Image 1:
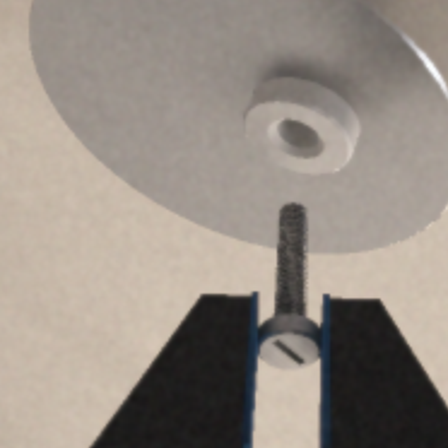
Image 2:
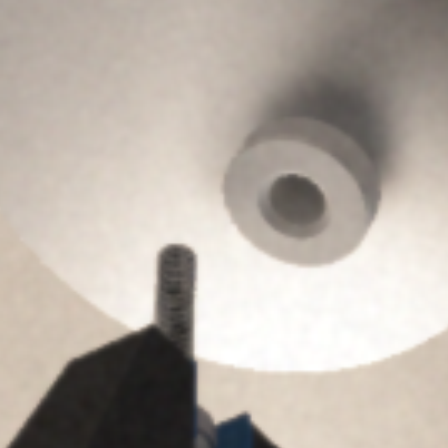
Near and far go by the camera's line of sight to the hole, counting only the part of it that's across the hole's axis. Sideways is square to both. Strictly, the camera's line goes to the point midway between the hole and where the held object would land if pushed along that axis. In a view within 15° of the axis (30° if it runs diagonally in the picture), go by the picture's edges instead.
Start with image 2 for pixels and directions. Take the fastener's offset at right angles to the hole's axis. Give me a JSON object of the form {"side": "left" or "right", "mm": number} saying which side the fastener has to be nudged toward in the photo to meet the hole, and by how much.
{"side": "right", "mm": 7}
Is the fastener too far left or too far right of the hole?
left
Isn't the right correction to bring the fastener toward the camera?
Yes
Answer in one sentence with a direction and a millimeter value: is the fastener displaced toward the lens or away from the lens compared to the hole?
It is displaced 11 mm away from the lens.
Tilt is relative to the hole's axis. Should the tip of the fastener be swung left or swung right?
It should be swung right.
